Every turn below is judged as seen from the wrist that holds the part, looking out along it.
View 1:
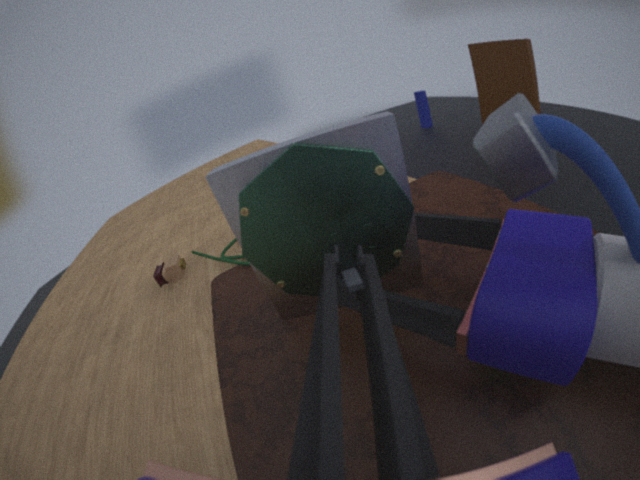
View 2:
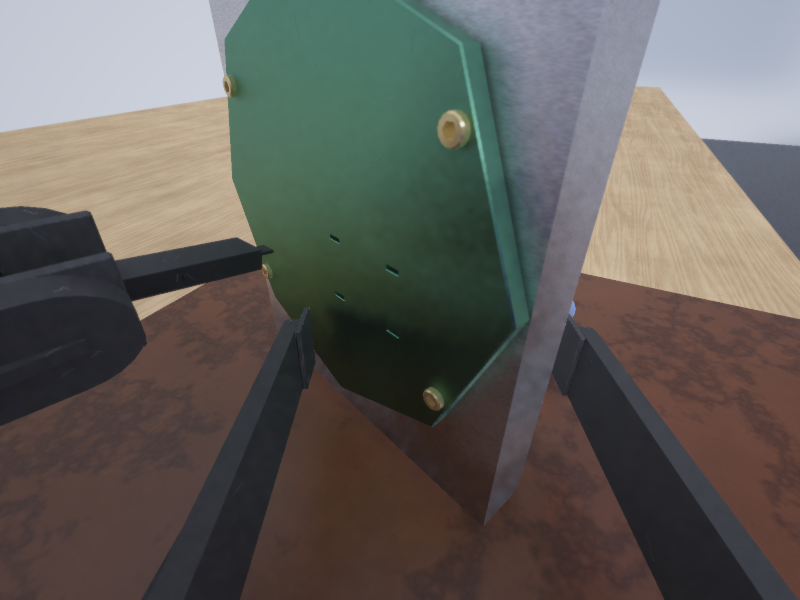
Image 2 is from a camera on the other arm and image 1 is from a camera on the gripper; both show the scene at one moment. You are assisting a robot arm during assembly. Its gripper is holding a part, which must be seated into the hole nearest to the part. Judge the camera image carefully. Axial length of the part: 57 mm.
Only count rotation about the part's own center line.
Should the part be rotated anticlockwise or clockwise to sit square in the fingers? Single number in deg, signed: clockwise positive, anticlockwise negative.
19
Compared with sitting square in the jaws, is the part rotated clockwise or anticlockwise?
Anticlockwise
